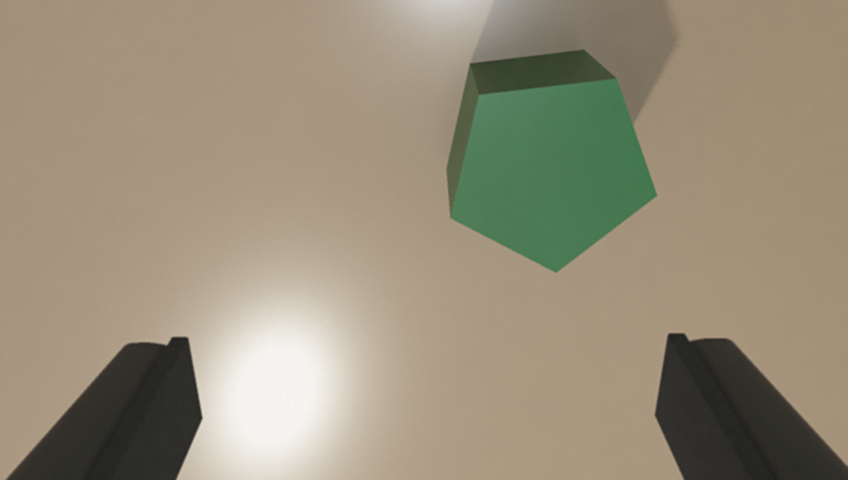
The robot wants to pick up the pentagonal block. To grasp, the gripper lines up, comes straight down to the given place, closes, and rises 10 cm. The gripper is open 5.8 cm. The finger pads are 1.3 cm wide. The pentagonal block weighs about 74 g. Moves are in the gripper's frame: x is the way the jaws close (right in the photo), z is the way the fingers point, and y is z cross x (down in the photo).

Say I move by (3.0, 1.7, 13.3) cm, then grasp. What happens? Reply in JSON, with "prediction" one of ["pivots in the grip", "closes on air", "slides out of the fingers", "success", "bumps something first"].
{"prediction": "bumps something first"}

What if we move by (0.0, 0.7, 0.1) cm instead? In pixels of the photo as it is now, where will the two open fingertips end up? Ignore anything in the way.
(207, 419) and (650, 415)

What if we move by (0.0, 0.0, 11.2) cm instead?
(318, 127) and (533, 125)
